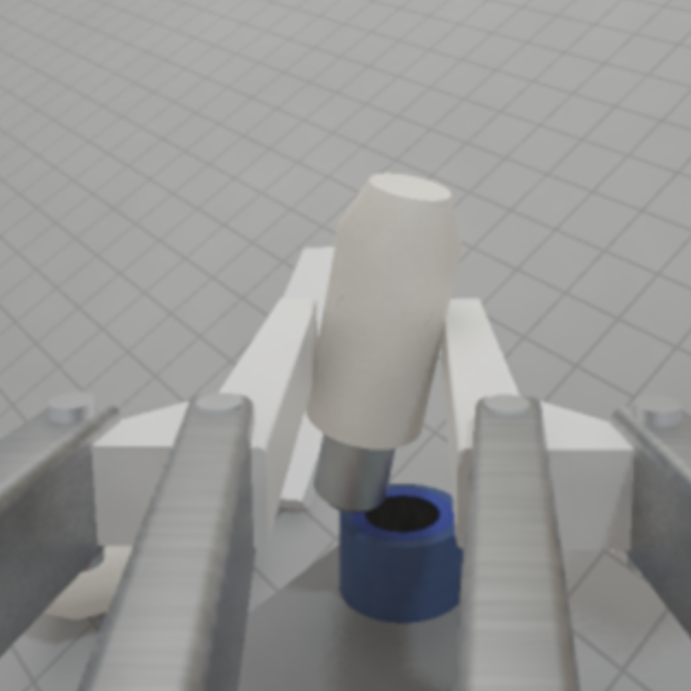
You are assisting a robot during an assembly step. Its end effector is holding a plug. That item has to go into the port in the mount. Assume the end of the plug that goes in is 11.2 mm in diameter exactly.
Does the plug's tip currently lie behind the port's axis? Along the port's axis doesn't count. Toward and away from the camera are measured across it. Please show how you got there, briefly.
Tip at [348, 497], port at [402, 513]
Gap along the axis ≈ 4.9 mm
Pushed straight in, it lands at [348, 527]
Its miss has a component of 13.1 px toward the viewer
Scale that way ≈ 3.27 px/mm
Offset = 13.1 / 3.27 = 4.0 mm
So: no
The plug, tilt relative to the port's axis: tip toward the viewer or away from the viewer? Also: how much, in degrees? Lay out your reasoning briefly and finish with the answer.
If it were straight, the plug would be seen about 62° from end-on
It's seen about 57° from end-on
Its tail end leans 62 - 57 = 5° toward the viewer, so its tip points away from the viewer
So: away, 5°
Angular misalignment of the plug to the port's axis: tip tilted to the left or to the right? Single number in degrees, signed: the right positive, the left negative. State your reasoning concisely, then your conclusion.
Tip at [348, 497]
30 mm back along its center line: [383, 318]
If it were straight, that would be at [345, 307]
The difference has a component of 38.3 px to the right
At about 6.9 px/mm, that's 38.3 / 6.9 = 5.6 mm
Its tail end leans asin(5.6 / 30) = 11° that way, so its tip points to the left
So: -11
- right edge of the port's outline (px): [440, 512]
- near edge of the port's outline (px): [403, 533]
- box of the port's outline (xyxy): [364, 495, 440, 533]
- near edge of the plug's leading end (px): [346, 512]
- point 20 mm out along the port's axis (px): [402, 393]
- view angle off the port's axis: 62°
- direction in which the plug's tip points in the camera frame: [-0.18, 0.94, 0.28]
